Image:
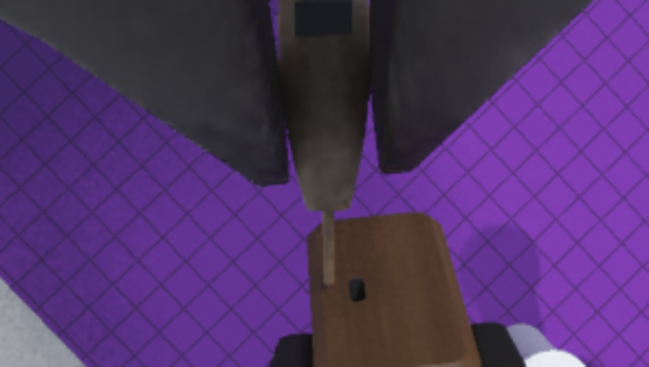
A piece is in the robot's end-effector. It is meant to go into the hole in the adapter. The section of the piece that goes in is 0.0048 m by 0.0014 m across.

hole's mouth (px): (357, 289)
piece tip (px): (330, 280)
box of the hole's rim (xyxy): [349, 278, 365, 301]
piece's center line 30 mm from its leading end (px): (324, 29)
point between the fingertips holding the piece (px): (330, 133)
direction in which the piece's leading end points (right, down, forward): [0.02, 1.00, -0.03]
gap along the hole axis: 2 mm
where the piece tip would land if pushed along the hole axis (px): (331, 295)
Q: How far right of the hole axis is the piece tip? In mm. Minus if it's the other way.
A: -3
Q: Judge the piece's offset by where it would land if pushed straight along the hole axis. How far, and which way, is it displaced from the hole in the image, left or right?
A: 3 mm left
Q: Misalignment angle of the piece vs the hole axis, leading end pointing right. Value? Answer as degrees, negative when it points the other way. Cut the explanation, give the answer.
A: -4
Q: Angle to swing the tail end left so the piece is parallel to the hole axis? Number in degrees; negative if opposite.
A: 4
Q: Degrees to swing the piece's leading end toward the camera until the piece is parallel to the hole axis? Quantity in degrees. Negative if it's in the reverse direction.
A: -16
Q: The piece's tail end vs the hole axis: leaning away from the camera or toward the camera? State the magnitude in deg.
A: away, 16°
